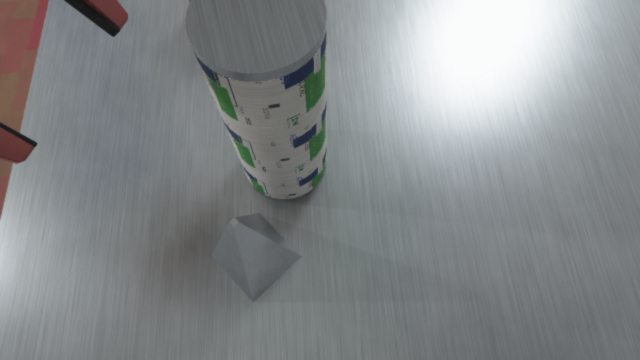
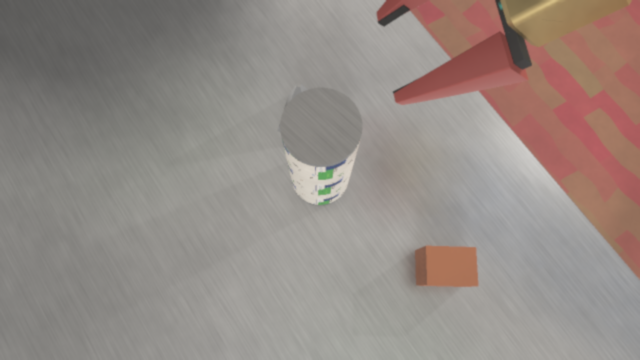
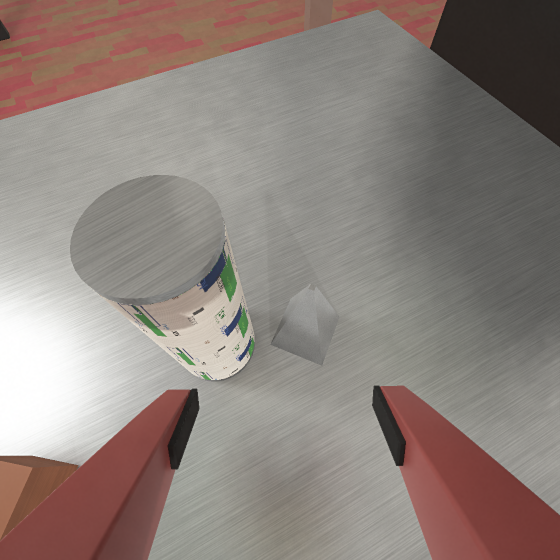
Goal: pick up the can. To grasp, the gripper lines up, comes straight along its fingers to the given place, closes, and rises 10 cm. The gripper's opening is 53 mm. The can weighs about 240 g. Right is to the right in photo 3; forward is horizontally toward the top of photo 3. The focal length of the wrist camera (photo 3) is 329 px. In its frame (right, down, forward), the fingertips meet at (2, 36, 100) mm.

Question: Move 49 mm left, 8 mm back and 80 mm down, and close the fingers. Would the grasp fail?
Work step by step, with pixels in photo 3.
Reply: Open fingertips: (138, 437) and (241, 435)
Their height above the table: 41 mm
Way in: clear.
Between the pads: nothing. They close 46 mm to the side of it.
Answer: Yes
